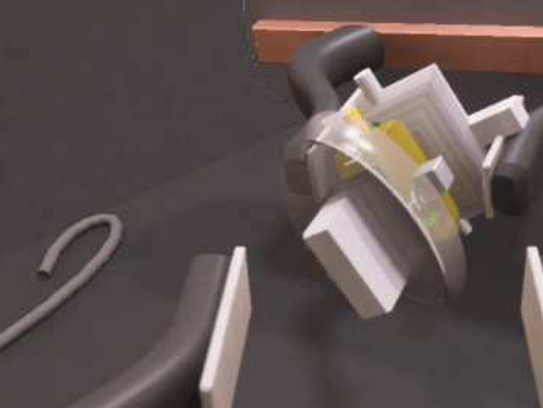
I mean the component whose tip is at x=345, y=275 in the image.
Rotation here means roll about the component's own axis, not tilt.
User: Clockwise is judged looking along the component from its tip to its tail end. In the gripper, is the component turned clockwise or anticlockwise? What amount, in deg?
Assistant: anticlockwise, 28°

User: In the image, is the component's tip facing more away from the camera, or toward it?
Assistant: toward

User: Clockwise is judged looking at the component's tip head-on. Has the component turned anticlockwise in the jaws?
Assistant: yes
